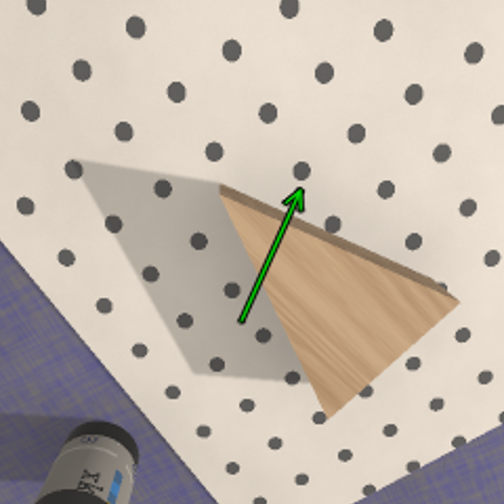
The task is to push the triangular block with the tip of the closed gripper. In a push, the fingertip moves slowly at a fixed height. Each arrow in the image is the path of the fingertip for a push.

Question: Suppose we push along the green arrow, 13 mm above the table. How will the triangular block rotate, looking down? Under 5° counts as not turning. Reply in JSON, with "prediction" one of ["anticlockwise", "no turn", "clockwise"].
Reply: {"prediction": "clockwise"}
